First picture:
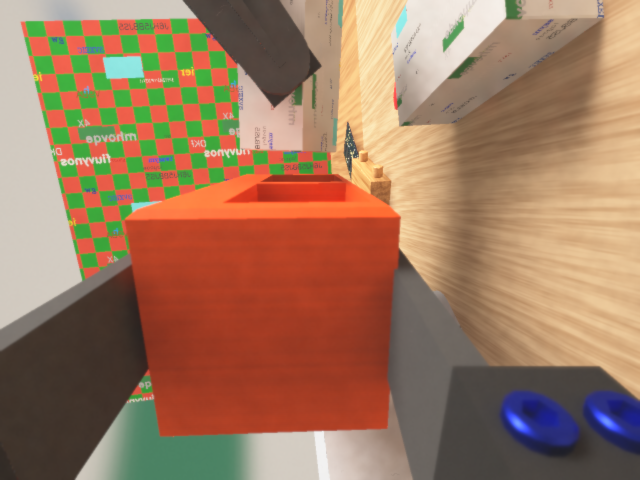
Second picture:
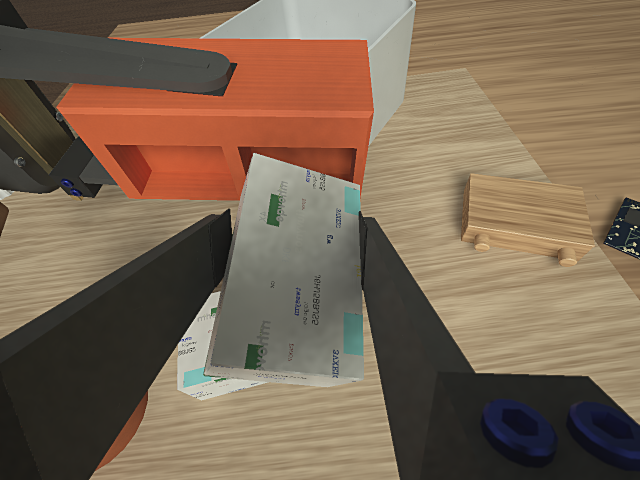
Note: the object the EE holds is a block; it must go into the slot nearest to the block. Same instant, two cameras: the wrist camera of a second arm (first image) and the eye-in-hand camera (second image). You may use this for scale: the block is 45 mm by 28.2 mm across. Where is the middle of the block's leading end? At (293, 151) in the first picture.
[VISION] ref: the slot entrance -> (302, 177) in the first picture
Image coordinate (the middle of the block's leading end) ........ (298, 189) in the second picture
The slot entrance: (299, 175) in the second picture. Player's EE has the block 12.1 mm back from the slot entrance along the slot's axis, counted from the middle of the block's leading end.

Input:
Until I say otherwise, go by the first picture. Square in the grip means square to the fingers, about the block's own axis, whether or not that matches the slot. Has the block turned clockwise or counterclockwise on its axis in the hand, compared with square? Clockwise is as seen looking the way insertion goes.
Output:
Clockwise
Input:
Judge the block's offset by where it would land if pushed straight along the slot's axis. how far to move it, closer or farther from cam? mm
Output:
closer, 0.8 mm
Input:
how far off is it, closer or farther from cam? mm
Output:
farther, 0.8 mm
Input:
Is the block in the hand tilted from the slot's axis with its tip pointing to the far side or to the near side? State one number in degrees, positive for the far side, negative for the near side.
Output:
+1
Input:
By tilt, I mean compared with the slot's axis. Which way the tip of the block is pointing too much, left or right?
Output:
It points too much to the left.
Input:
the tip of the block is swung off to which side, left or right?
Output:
left
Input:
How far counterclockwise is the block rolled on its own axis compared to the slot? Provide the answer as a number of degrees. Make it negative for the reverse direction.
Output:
-22
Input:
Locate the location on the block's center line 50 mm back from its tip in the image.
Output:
(294, 29)
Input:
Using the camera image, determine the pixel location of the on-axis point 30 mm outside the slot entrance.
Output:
(301, 110)
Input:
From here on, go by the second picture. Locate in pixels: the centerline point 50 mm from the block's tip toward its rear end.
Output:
(287, 299)
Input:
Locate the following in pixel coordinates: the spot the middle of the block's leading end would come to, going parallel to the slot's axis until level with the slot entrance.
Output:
(300, 168)
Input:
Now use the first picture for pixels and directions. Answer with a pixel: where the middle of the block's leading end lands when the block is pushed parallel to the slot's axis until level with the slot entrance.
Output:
(293, 177)
